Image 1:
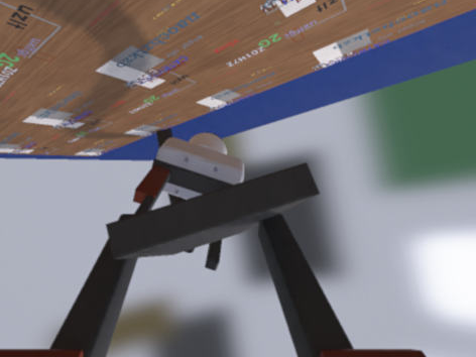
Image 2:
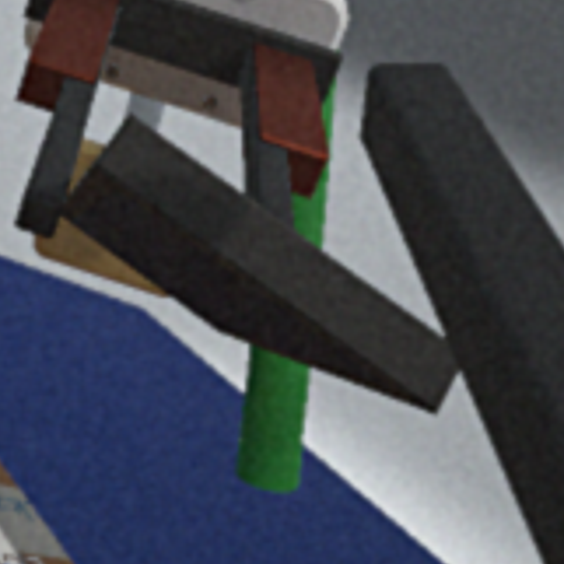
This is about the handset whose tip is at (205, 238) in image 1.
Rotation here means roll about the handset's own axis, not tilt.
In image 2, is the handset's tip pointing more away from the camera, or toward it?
toward
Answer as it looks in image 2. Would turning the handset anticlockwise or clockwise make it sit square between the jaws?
anticlockwise
